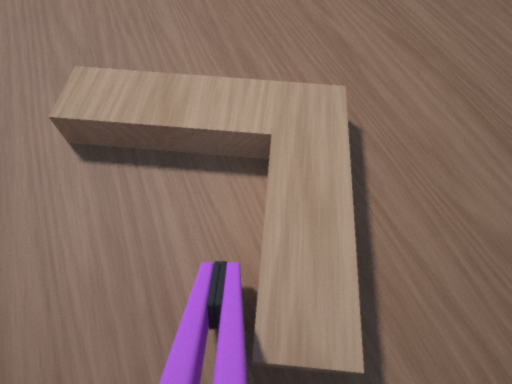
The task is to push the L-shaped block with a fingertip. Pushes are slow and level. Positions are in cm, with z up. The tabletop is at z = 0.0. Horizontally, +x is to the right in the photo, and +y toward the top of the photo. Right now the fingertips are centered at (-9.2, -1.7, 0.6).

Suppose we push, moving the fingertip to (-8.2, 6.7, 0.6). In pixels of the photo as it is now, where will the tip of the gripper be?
(252, 92)

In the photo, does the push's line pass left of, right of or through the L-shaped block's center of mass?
Through it

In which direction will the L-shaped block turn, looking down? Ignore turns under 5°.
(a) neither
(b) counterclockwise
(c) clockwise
a
